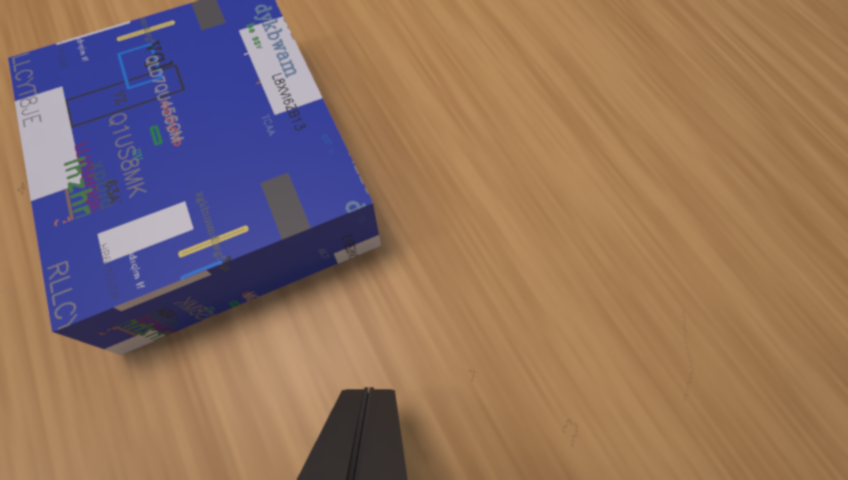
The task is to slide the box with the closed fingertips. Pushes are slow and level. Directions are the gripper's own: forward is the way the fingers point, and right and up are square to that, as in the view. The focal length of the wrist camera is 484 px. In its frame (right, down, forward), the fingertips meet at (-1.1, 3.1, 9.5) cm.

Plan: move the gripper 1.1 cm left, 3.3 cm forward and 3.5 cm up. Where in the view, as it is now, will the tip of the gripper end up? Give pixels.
(331, 187)

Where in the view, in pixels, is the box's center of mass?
(198, 153)

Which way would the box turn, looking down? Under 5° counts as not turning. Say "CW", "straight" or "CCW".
CCW

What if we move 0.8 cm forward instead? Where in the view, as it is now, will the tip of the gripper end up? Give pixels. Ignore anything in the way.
(373, 374)
